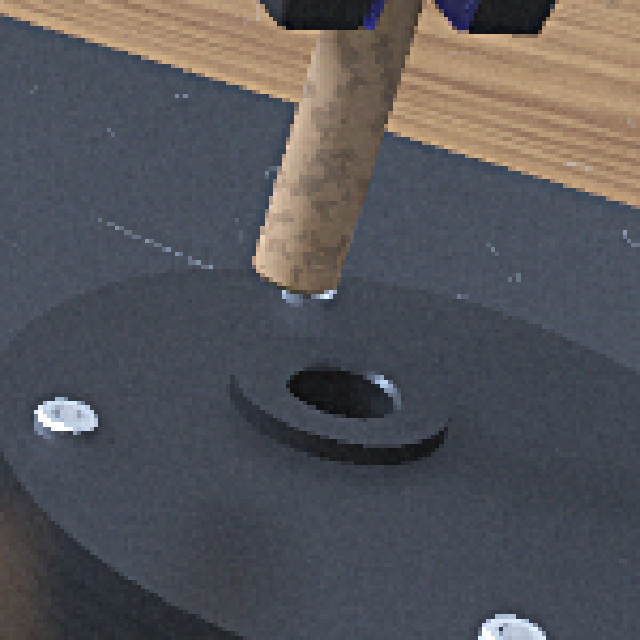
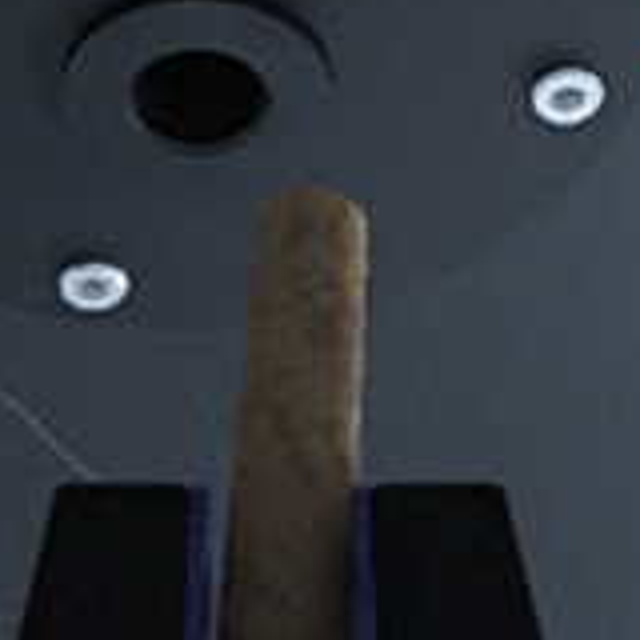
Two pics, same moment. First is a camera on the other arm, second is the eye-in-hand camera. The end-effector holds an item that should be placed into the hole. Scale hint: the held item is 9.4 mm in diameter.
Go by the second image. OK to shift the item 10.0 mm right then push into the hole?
Not yet. That move goes the wrong way. Swing the item's back end 5° right, pivoting on its leading end. Move the item 10.0 mm left. Then guide it straight in.

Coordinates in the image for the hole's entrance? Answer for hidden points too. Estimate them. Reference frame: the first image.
(342, 388)

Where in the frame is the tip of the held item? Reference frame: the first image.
(293, 281)

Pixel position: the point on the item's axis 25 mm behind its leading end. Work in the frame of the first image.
(358, 60)

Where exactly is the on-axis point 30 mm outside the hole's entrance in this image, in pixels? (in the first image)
(403, 141)

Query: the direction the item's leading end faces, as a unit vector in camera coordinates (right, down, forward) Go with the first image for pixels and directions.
[-0.25, 0.87, 0.42]

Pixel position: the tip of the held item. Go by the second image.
(312, 216)

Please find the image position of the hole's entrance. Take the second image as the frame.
(197, 103)

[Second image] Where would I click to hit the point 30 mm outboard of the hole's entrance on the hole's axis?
(191, 371)

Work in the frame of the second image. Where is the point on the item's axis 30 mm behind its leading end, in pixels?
(290, 530)

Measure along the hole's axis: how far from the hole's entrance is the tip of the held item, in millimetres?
14.1 mm

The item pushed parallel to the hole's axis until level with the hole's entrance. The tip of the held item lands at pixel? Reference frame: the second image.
(307, 100)

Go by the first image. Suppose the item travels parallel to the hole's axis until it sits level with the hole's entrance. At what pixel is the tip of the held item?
(266, 396)
